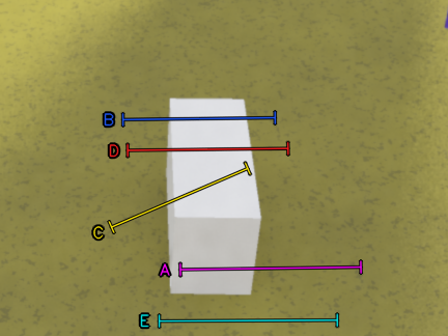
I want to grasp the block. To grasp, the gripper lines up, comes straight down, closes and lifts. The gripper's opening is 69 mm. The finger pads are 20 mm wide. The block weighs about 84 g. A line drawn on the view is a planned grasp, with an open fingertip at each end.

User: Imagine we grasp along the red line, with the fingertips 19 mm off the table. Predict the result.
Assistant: It's held firmly, and lifts cleanly.
